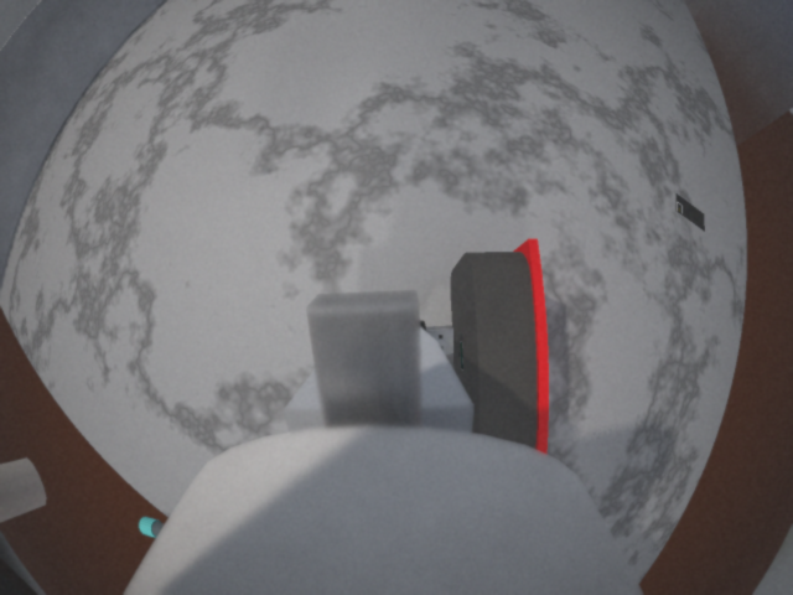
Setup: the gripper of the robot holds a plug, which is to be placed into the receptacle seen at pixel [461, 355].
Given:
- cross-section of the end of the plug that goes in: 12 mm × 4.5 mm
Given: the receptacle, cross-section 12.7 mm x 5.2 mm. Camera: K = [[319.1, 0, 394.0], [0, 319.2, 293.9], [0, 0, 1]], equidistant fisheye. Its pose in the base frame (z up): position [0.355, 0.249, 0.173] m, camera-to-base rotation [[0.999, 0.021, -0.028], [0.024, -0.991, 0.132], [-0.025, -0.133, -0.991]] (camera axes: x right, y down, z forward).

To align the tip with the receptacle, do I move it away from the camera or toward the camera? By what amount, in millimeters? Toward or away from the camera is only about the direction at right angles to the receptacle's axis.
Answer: Can't tell exactly from this view: probably between 1 mm toward and 12 mm away. A closer look or another angle would help.
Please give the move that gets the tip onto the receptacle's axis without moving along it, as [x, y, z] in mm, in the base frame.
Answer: [0.5, -7.7, -8.5]
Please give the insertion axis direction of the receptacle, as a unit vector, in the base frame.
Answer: [1.00, 0.06, 0.00]
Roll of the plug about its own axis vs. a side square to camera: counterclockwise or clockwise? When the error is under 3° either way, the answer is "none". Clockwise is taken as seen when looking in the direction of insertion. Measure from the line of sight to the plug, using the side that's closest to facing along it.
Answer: Clockwise
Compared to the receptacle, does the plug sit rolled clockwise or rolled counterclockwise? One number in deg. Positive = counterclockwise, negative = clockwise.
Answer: -23
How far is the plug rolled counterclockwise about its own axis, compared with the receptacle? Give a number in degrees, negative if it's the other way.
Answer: -23
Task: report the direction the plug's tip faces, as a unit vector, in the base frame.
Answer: [1.00, 0.06, 0.00]
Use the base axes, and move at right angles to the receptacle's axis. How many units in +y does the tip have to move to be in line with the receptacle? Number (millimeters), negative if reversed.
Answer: -8
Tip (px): x=453, y=339
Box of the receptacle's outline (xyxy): [460, 341, 463, 369]
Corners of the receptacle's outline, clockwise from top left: x=460, y=341, x=462, y=341, x=463, y=369, x=461, y=368
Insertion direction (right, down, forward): [1.00, -0.04, -0.02]
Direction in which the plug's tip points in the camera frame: [1.00, -0.04, -0.02]
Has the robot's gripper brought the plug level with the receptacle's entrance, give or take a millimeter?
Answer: No
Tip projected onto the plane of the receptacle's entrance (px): x=464, y=339
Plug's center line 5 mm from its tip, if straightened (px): x=441, y=340
